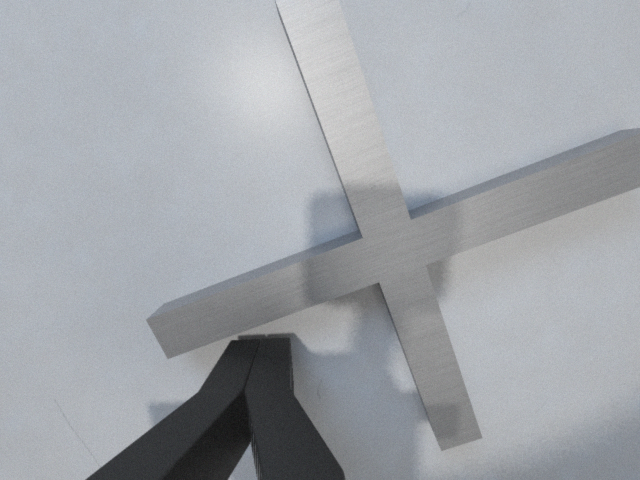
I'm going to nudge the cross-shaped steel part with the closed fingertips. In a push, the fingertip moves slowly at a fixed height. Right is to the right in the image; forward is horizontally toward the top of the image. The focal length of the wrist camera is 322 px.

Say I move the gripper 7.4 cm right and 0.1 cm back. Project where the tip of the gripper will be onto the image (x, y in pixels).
(480, 363)

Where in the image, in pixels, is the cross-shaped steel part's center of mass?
(390, 246)

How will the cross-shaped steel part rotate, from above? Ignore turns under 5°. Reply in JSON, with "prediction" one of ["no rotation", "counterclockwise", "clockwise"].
{"prediction": "counterclockwise"}

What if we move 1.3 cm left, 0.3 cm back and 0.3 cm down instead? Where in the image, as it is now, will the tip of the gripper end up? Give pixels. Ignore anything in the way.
(225, 365)
